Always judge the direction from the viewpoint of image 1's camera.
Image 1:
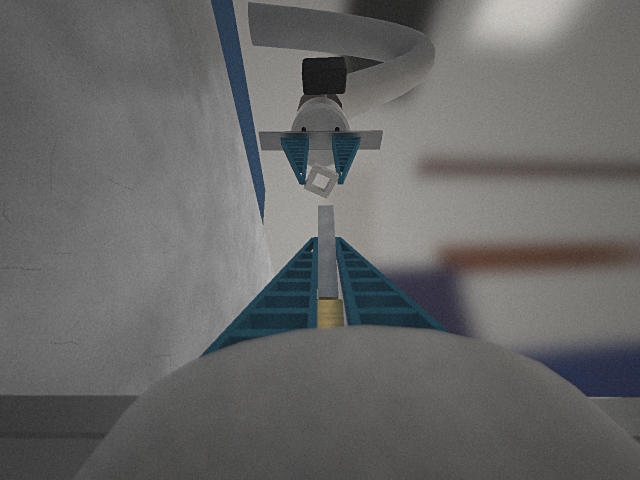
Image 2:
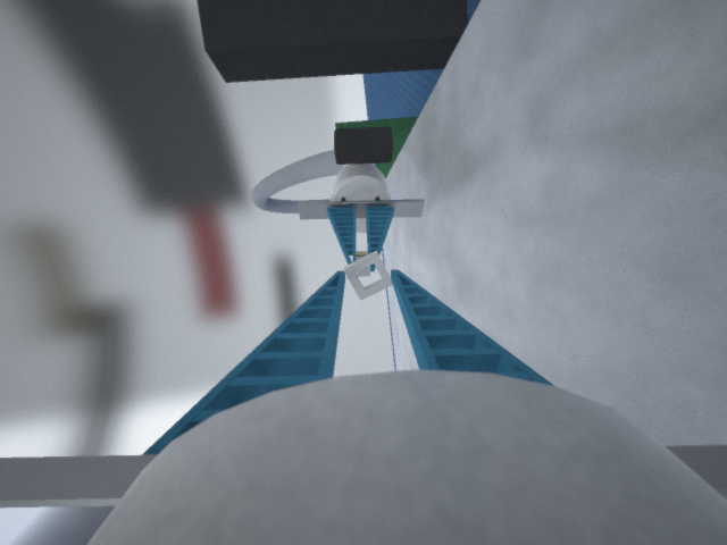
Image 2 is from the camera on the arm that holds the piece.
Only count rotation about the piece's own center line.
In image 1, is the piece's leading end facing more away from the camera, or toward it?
toward
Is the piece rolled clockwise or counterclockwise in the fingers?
clockwise
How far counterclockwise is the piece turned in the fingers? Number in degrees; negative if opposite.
-26
